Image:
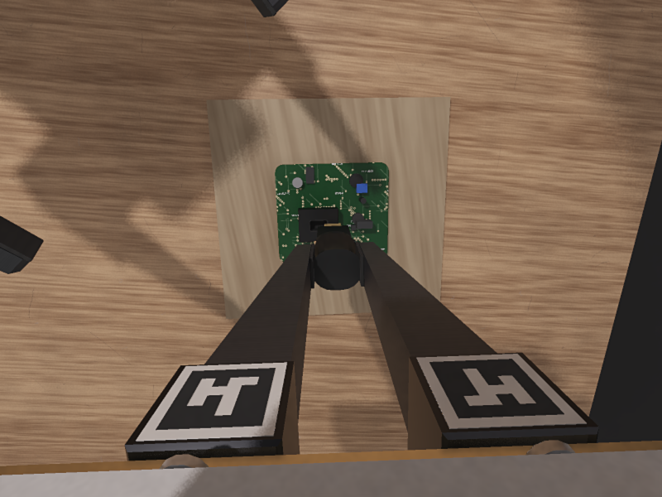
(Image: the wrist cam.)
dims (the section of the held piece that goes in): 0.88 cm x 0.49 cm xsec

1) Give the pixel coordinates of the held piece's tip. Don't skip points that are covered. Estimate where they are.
x=332, y=227
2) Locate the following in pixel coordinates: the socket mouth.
x=318, y=225
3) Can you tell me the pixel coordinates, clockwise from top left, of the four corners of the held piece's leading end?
x=324, y=224, x=340, y=223, x=340, y=231, x=325, y=232
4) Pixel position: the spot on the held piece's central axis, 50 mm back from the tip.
x=335, y=253
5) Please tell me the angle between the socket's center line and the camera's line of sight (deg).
10°
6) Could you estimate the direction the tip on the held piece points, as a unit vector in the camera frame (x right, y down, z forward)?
[-0.01, -0.26, 0.96]
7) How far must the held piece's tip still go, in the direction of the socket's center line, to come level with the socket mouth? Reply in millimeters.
Unclear when looking along the axis: probably 0 to 13 mm. A side view would help.
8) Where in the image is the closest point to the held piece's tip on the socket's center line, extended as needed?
x=319, y=227
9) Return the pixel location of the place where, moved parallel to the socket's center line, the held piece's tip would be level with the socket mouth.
x=331, y=226
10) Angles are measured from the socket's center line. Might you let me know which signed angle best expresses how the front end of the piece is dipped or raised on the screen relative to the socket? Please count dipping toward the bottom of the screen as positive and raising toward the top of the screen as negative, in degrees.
-2°
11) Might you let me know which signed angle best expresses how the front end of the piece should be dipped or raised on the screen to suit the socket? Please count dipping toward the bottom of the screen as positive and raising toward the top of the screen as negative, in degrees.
+2°
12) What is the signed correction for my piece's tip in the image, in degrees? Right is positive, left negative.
-3°
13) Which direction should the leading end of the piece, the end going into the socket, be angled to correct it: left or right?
left
